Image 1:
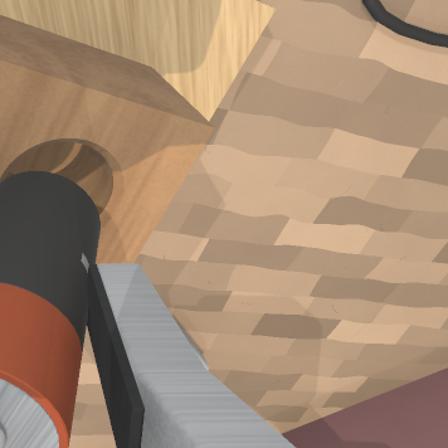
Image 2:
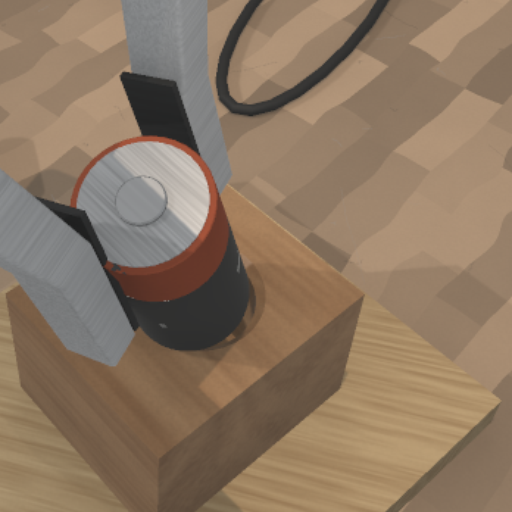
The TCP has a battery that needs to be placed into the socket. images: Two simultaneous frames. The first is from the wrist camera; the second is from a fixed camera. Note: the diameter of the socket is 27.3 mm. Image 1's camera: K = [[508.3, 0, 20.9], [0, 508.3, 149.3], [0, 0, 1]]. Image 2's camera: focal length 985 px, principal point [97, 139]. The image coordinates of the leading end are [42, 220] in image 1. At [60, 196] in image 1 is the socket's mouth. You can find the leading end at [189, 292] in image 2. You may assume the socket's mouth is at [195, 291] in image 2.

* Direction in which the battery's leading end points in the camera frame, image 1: [0.22, -0.46, 0.86]
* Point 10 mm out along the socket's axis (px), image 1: [70, 222]
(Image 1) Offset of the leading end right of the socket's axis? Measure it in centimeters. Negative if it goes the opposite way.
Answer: -0.57
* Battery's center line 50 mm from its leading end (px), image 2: [141, 202]
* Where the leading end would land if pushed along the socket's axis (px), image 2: [188, 311]
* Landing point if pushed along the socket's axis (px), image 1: [36, 201]
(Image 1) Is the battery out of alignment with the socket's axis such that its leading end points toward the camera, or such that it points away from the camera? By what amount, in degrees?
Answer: Away, 8.5°
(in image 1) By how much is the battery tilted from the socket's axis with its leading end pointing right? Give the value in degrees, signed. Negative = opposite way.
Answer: 20.0
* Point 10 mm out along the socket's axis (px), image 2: [197, 263]
